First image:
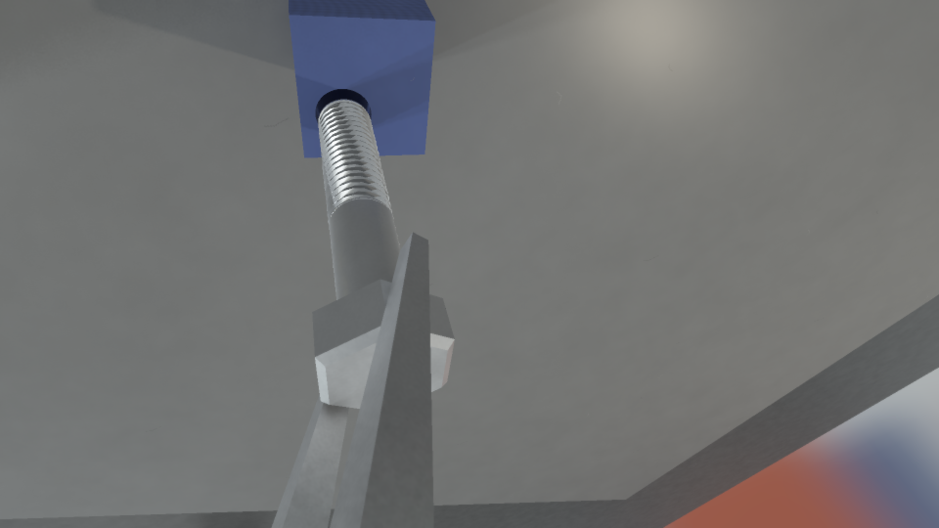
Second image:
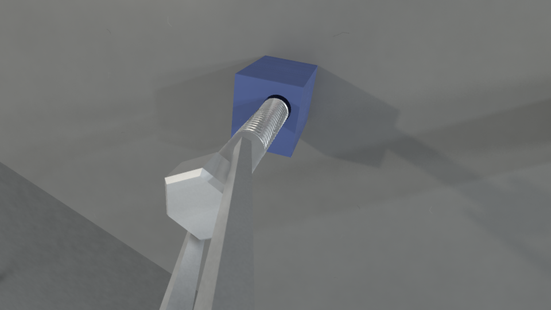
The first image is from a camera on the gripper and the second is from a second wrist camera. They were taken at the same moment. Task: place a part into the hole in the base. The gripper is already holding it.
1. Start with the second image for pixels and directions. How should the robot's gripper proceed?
It's lined up and straight, so slide it straight in.
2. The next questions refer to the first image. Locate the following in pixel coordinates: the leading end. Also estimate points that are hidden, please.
[344, 121]
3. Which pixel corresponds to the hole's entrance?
[343, 114]
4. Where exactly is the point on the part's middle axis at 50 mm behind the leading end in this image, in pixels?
[358, 202]
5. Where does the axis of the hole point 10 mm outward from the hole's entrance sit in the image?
[346, 128]
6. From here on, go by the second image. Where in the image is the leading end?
[275, 110]
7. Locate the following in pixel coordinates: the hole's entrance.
[276, 108]
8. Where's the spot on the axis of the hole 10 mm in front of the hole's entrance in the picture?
[273, 113]
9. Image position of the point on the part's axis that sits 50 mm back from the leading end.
[253, 139]
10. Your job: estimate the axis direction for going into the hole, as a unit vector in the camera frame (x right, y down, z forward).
[0.25, -0.45, 0.86]
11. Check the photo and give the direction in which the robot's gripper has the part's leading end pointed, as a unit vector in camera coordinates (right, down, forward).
[0.25, -0.45, 0.86]
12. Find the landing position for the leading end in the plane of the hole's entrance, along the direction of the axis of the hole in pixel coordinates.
[276, 108]
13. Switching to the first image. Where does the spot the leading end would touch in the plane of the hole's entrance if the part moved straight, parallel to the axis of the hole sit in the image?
[343, 115]
